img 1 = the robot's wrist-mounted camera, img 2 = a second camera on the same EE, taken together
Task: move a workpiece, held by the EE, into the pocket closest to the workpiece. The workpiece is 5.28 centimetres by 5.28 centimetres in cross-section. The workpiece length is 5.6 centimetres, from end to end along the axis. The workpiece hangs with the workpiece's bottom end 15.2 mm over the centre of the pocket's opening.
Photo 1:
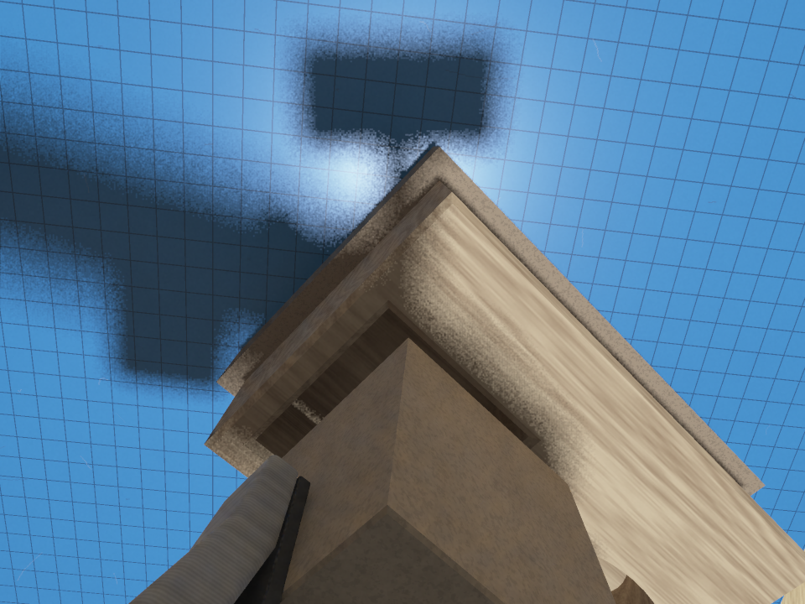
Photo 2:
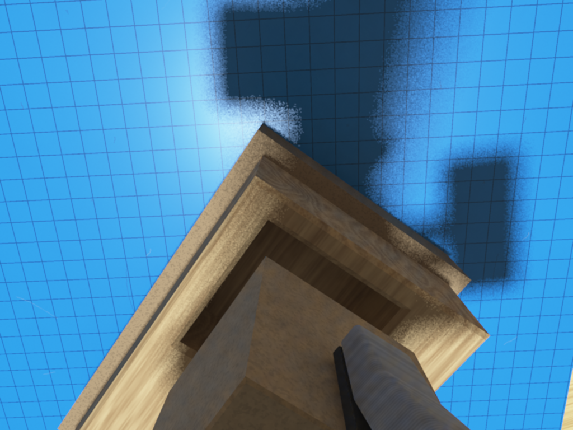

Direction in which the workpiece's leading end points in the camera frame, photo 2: [0.01, -0.23, 0.97]
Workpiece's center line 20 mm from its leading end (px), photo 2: (289, 418)
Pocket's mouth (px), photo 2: (288, 328)
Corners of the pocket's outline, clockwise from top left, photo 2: (267, 221), (402, 311), (306, 419), (178, 345)
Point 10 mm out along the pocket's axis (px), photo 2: (289, 346)
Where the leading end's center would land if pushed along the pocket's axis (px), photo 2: (289, 341)
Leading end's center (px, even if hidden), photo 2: (289, 371)
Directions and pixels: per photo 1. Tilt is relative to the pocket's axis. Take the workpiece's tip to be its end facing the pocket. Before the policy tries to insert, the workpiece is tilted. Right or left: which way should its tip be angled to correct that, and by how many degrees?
Left, 4 degrees
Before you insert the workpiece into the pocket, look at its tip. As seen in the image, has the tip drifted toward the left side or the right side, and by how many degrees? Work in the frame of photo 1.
The right side, 4 degrees
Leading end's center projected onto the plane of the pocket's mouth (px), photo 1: (410, 444)
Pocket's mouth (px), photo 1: (391, 442)
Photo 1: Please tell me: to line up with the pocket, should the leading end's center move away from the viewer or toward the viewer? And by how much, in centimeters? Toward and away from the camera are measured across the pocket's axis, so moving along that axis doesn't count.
Toward, 0.06 cm
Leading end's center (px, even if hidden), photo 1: (411, 479)
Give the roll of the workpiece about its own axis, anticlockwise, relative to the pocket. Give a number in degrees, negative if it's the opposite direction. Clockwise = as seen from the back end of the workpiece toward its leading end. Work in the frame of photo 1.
+1
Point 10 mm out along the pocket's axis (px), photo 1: (391, 464)
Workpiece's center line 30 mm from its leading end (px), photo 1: (404, 580)
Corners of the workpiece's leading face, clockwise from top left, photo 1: (265, 476), (408, 339), (564, 482), (413, 596)
